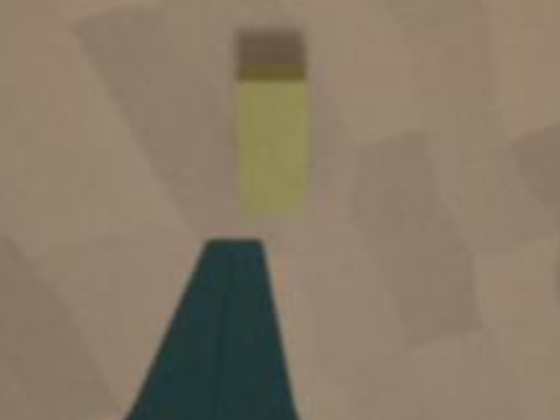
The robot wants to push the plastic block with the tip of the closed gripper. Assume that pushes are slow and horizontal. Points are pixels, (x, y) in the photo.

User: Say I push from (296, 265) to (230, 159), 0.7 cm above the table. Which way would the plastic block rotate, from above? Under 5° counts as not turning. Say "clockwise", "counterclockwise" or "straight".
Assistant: clockwise
